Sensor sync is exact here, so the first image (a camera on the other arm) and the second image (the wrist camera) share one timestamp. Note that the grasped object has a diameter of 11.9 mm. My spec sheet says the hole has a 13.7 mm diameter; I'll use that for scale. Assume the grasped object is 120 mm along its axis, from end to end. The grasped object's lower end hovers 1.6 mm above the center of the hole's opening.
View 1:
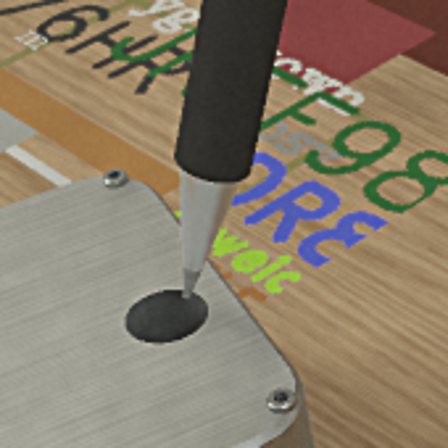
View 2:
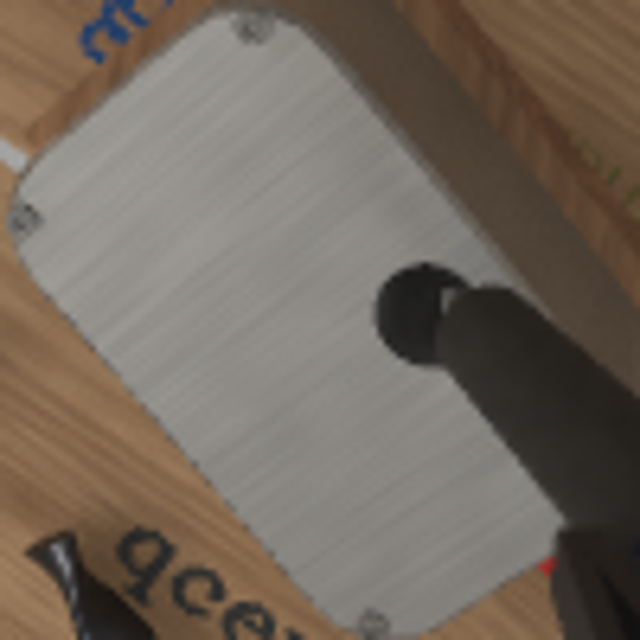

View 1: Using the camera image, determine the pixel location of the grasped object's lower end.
(186, 296)
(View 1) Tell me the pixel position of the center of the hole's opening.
(166, 315)
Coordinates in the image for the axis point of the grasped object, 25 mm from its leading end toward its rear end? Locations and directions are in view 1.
(212, 165)
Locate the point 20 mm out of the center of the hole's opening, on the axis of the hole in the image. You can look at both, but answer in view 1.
(140, 216)
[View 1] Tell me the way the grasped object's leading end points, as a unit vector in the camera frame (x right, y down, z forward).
[-0.27, 0.74, 0.61]
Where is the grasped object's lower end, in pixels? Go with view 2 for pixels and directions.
(448, 296)
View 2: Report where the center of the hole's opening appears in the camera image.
(428, 316)
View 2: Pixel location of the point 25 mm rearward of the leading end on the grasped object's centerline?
(487, 337)
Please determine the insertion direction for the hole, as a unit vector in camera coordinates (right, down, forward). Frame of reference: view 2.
[0.31, -0.47, 0.82]
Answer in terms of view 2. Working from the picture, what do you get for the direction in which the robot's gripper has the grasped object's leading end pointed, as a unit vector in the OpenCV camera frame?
[0.01, -0.34, 0.94]
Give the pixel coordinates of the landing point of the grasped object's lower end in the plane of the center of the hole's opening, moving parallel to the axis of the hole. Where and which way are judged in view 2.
(449, 292)
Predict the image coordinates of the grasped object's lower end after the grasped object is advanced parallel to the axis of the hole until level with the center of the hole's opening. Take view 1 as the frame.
(188, 304)
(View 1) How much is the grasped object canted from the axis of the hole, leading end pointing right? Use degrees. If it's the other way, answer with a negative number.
-20
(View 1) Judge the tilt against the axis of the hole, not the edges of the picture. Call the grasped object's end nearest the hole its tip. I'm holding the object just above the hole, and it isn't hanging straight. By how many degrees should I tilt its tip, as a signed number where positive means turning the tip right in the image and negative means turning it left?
20°
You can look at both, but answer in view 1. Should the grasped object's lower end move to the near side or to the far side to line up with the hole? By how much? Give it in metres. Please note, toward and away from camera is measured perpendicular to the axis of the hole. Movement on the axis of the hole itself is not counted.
0.0018 m to the near side
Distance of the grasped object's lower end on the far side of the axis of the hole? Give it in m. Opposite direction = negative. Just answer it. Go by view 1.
+0.0018
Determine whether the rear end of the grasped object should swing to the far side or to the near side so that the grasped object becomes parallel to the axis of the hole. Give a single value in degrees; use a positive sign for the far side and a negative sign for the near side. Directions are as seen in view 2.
+15
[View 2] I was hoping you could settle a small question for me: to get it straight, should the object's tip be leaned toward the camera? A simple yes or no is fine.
Yes
